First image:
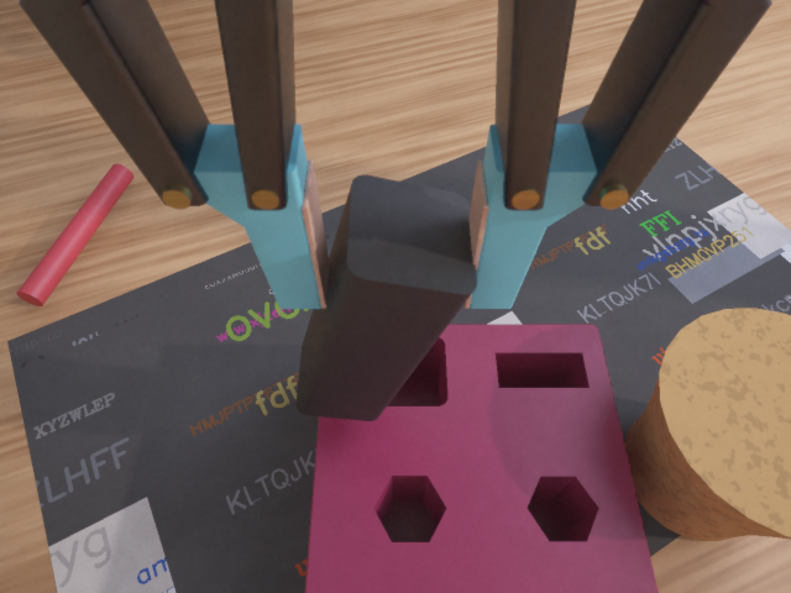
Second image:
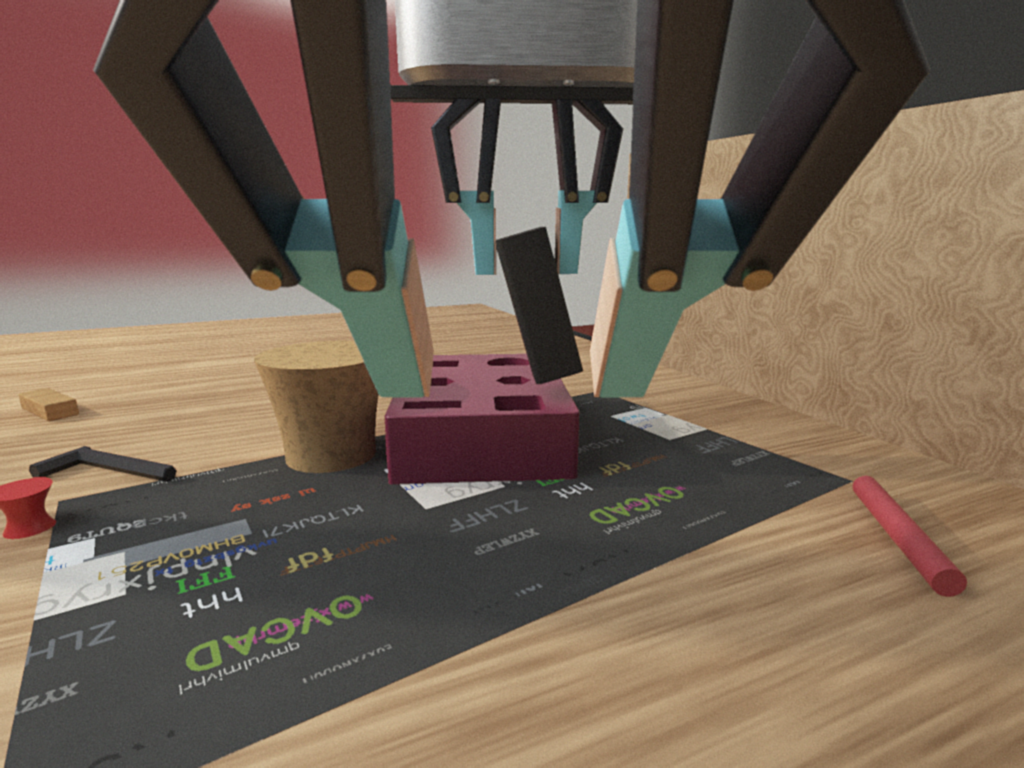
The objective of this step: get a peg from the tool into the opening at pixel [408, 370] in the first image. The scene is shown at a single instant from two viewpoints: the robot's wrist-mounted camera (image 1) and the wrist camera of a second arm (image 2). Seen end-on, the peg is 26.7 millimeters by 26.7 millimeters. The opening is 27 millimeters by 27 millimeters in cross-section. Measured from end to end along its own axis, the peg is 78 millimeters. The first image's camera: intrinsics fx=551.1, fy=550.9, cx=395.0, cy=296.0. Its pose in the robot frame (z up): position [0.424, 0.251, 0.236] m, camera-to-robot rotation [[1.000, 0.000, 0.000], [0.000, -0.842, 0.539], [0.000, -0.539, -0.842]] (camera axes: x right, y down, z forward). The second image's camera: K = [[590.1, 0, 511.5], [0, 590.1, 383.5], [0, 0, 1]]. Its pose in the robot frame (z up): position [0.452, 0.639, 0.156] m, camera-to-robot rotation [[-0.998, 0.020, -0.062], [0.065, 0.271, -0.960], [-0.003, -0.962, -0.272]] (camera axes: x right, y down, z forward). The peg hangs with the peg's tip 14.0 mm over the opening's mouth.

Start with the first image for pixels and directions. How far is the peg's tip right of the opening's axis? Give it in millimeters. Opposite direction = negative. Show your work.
Bottom at (340, 378), opening at (408, 370)
Gap along the axis ≈ 14.0 mm
Pushed straight in, it lands at (344, 395)
Its miss has a component of 65.7 px left
Scale that way ≈ 2.88 px/mm
Offset = 65.7 / 2.88 = 22.8 mm
=> -22.8
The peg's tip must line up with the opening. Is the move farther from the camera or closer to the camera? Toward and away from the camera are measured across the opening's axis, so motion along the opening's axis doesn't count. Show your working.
The first image: bottom at (340, 378), opening at (408, 370)
The second image: bottom at (557, 372), opening at (518, 402)
Let g be the gap along the axis, d the offset away from the first image's camera, and s the offset to the right in the first image
s ≈ -22.8 mm
In the first image it looks -3.7 mm out along the axis: 0.42 g + 0.9 d + 0.12 s = -3.7
In the second image it looks 16.7 mm out along the axis: 0.95 g - 0.3 d - 0.05 s = 16.7
Solving: g = 14.0 mm, d = -7.6 mm
=> farther
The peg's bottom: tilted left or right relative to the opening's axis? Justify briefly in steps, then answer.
Bottom at (340, 378)
50 mm back along its center line: (379, 300)
If it were straight, that would be at (323, 293)
The difference has a component of 54.9 px right
At about 4.08 px/mm, that's 54.9 / 4.08 = 13.5 mm
Its tail end leans asin(13.5 / 50) = 16° that way, so its bottom points left
=> left
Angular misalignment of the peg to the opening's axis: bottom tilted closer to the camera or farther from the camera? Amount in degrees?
farther, 2°
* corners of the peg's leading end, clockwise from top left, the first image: (302, 336), (381, 346), (380, 422), (294, 414)
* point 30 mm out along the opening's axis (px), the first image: (410, 328)
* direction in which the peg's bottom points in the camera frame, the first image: [-0.27, 0.51, 0.82]
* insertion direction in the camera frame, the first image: [0.00, 0.54, 0.84]
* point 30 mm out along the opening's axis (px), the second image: (519, 348)
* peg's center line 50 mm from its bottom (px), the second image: (533, 285)
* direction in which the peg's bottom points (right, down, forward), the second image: [0.27, 0.92, 0.26]
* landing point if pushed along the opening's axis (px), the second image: (556, 396)
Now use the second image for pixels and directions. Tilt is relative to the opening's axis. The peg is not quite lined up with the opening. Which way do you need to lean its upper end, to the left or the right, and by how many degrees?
To the right, 16°
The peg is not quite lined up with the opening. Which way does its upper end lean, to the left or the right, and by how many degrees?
To the left, 16°
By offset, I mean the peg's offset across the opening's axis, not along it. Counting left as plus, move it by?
20.9 mm
